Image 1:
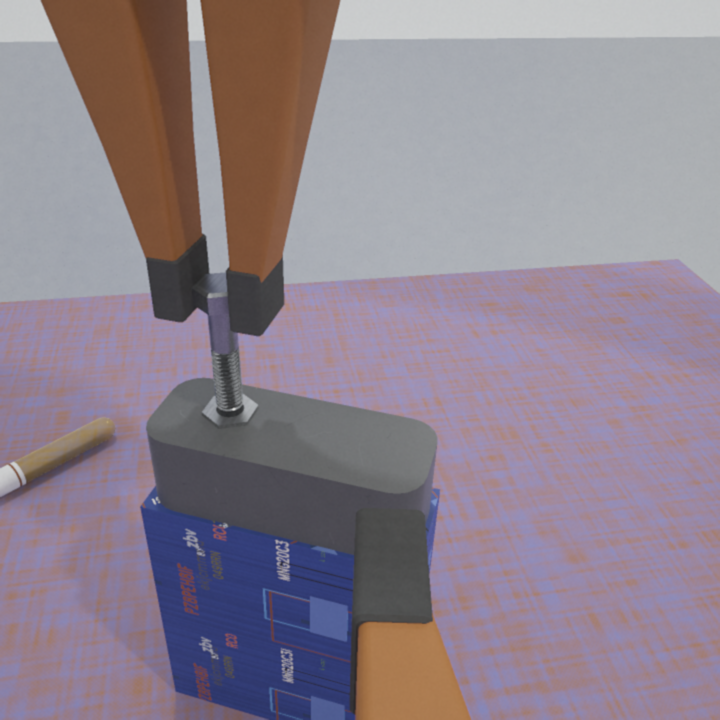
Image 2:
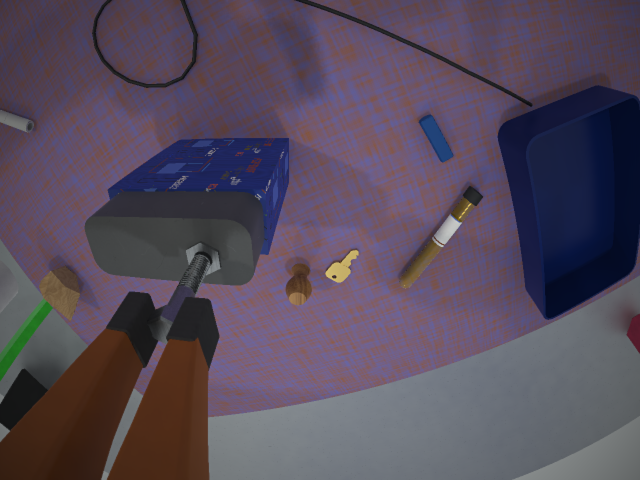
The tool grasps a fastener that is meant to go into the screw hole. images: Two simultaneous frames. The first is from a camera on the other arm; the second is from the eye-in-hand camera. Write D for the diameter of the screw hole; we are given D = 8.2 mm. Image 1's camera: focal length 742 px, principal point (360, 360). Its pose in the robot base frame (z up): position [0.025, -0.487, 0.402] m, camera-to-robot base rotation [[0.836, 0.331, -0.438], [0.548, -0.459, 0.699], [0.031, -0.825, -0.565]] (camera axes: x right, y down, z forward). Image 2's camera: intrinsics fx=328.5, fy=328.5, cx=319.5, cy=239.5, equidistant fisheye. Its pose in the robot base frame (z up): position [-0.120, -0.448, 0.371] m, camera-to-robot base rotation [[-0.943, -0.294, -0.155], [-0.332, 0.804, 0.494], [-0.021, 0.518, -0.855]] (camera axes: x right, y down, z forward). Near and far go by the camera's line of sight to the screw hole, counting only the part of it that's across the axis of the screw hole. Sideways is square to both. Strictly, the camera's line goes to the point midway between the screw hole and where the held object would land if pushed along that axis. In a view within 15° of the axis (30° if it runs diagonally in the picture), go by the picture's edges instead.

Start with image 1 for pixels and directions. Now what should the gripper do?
It's lined up and straight, so guide it straight in.

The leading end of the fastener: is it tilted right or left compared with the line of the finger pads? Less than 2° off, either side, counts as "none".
none
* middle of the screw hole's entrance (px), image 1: (230, 408)
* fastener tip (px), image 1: (229, 403)
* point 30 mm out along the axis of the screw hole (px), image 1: (222, 320)
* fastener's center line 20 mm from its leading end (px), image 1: (224, 346)
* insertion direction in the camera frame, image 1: [-0.03, 0.82, 0.56]
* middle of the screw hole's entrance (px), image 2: (203, 259)
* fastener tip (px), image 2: (201, 262)
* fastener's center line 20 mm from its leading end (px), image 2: (185, 293)
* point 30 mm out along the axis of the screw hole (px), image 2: (177, 309)
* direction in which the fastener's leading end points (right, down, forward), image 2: [0.02, -0.52, 0.86]
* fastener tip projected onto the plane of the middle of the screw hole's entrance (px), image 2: (203, 259)
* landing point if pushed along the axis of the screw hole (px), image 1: (230, 408)
